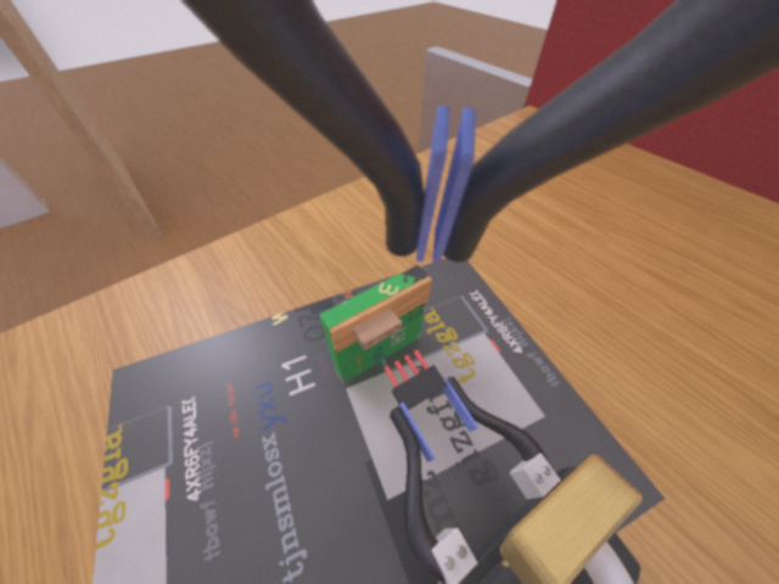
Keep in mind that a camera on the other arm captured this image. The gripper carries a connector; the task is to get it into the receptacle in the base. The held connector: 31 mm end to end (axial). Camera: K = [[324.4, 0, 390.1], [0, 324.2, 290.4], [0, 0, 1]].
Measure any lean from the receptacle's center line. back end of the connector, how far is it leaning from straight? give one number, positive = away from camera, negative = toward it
+8°

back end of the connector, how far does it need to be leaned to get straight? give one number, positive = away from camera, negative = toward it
-8°

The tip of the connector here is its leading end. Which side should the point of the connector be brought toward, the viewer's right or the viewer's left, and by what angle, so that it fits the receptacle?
The viewer's left, 6°
